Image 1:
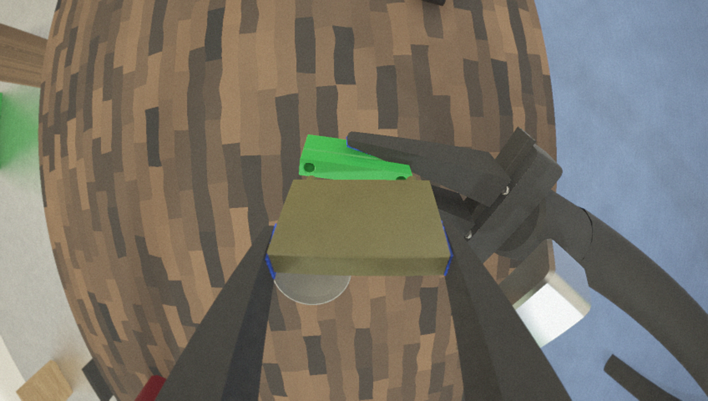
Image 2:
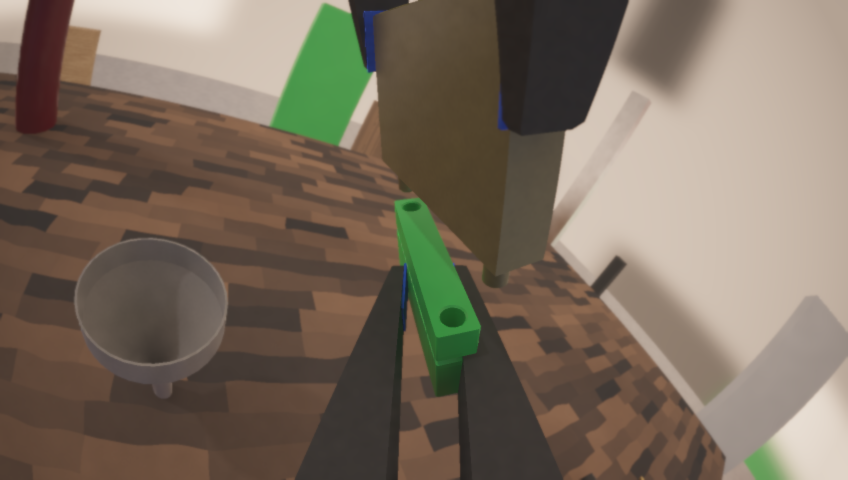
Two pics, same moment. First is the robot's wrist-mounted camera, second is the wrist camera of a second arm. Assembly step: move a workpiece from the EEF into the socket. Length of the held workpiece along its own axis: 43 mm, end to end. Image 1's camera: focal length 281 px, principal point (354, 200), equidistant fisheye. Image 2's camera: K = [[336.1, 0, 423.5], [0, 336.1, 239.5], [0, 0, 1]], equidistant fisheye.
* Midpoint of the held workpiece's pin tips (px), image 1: (361, 179)
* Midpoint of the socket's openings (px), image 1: (355, 174)
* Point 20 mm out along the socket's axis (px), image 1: (356, 205)
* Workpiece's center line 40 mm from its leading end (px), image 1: (358, 258)
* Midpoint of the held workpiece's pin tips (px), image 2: (442, 226)
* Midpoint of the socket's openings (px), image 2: (427, 250)
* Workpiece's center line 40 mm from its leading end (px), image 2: (440, 18)
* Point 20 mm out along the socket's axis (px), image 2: (425, 165)
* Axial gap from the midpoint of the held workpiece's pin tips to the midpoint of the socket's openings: 7 mm
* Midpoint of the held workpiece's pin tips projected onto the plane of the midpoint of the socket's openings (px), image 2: (441, 252)
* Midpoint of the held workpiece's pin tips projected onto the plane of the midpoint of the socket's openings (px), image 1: (361, 169)

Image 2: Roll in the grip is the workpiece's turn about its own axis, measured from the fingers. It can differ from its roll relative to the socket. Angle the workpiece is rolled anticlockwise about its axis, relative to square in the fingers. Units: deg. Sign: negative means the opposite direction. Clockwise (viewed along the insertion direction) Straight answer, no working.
0

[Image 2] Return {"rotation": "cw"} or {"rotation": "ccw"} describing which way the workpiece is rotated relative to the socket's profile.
{"rotation": "ccw"}

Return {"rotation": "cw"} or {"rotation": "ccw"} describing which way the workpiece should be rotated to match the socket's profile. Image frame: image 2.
{"rotation": "cw"}

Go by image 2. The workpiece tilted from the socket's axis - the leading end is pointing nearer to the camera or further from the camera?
Nearer
